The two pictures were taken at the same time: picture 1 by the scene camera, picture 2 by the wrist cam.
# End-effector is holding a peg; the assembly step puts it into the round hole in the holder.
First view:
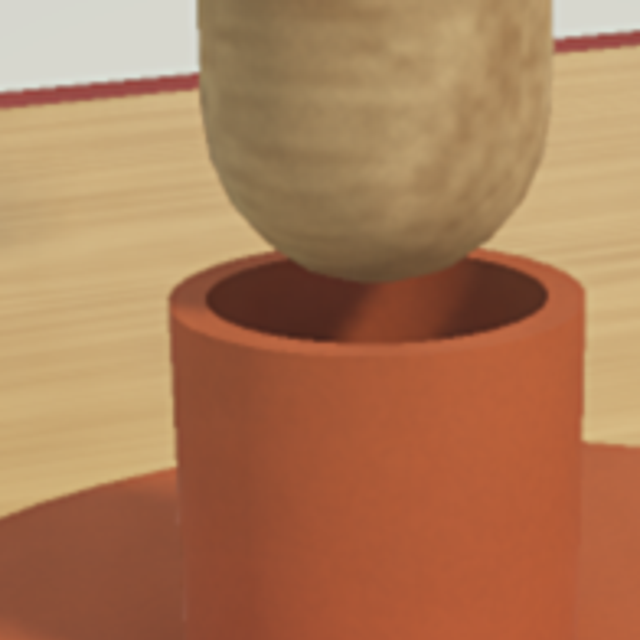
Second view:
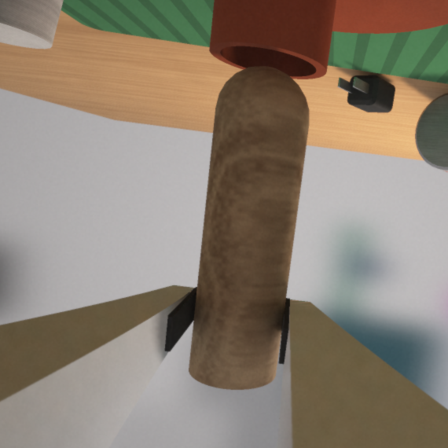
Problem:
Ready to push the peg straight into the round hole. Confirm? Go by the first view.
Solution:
Yes. It's lined up and straight, so slide it straight in.
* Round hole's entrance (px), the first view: (377, 294)
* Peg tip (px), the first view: (378, 273)
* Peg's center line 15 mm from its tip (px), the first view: (376, 82)
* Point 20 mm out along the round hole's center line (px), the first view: (373, 38)
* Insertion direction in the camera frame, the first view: [0.01, 0.89, 0.45]
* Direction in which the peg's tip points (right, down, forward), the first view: [0.01, 0.89, 0.45]
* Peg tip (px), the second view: (268, 68)
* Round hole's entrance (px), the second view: (269, 62)
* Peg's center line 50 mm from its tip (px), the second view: (248, 239)
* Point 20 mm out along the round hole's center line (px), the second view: (260, 133)
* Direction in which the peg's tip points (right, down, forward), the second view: [0.14, -0.98, -0.15]
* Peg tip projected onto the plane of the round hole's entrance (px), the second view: (269, 62)
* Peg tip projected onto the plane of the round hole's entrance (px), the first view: (378, 294)
